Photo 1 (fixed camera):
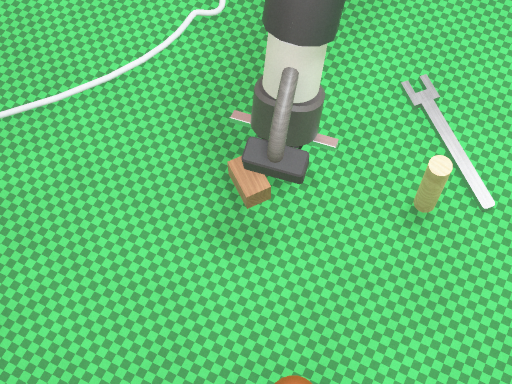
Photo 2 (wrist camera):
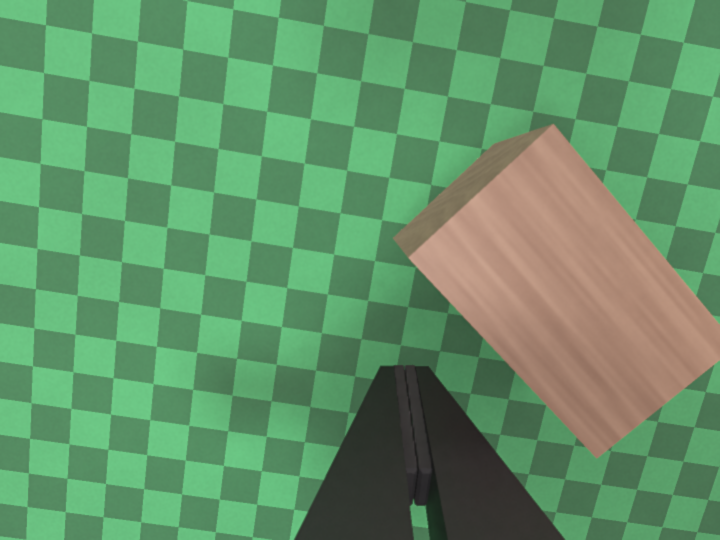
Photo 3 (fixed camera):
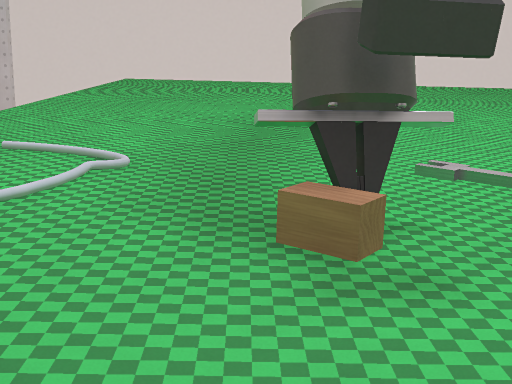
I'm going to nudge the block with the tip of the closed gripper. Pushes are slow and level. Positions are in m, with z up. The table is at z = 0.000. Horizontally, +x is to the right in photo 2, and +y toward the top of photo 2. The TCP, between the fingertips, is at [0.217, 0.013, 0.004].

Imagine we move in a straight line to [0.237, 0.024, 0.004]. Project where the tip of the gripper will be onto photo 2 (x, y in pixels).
[508, 326]

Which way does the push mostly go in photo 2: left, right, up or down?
right

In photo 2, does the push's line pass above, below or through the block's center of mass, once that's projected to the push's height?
Below it

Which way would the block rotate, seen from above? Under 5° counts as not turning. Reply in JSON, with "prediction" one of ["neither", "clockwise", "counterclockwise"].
{"prediction": "counterclockwise"}
